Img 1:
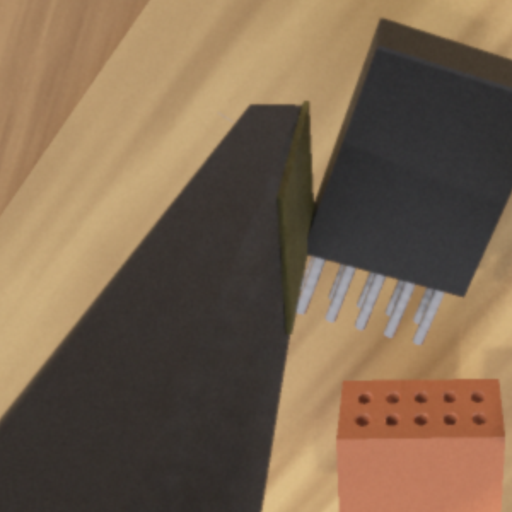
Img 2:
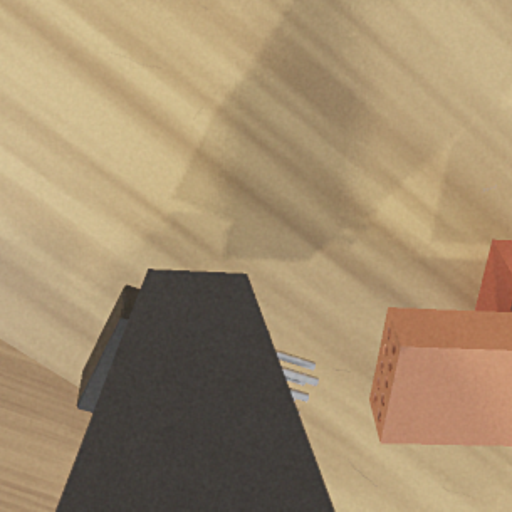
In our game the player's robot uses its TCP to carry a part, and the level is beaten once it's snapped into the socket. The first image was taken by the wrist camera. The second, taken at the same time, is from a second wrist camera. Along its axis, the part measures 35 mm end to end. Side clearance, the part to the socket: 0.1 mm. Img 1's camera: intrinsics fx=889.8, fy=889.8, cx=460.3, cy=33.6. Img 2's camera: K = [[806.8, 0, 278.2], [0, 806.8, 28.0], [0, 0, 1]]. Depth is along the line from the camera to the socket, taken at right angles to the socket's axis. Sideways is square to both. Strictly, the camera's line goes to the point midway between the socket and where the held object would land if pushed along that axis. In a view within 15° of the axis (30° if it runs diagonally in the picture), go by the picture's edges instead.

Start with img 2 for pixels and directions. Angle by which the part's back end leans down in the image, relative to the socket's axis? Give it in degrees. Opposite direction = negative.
-13
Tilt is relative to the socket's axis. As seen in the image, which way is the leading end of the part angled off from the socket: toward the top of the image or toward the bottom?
bottom
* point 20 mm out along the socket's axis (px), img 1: [422, 272]
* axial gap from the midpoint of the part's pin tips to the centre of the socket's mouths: 14 mm
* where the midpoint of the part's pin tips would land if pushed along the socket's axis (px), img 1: [363, 406]
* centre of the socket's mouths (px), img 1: [421, 407]
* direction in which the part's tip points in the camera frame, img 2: [0.90, 0.38, 0.23]
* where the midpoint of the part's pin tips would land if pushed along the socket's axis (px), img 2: [376, 406]
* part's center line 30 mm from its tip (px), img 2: [128, 354]
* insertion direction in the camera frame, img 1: [-0.02, 0.93, 0.38]
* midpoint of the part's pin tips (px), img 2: [296, 404]
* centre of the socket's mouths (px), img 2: [384, 374]
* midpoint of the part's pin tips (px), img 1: [361, 315]
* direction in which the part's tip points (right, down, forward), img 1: [-0.35, 0.87, 0.35]
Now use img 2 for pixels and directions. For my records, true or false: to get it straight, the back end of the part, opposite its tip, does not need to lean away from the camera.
False
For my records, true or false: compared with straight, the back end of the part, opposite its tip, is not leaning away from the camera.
True
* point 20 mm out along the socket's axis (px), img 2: [265, 371]
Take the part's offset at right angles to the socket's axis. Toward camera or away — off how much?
5 mm away from the camera.
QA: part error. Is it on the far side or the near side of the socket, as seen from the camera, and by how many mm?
Far side, 5 mm
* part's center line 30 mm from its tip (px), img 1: [448, 97]
